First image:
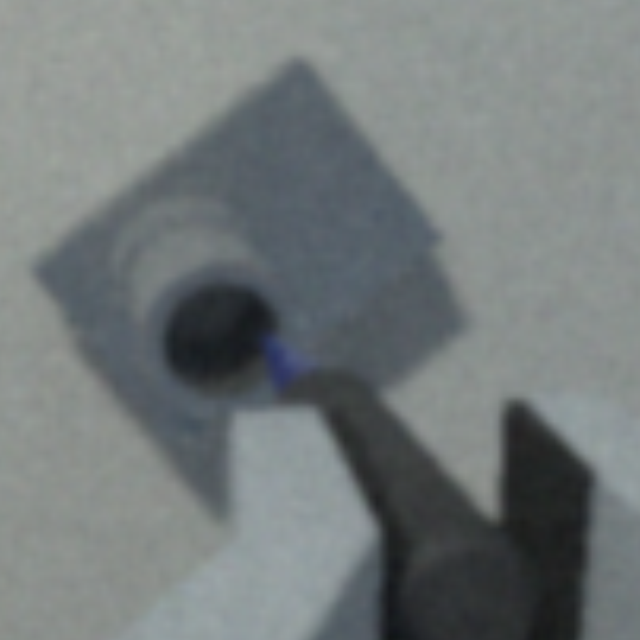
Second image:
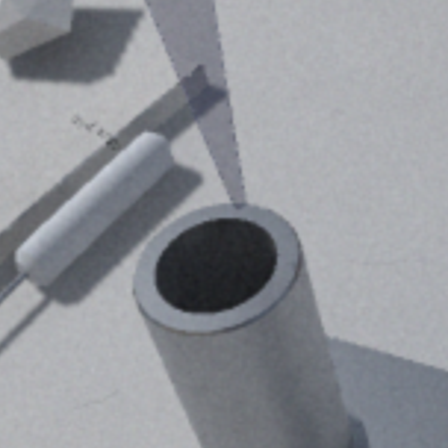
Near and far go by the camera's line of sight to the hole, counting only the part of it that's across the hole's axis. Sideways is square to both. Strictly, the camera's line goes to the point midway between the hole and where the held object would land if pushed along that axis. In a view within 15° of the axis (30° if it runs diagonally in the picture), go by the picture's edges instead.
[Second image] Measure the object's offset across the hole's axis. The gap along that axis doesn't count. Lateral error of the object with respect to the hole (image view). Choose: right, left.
Right
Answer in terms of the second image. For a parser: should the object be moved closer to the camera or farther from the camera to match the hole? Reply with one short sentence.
It should be moved closer to the camera.
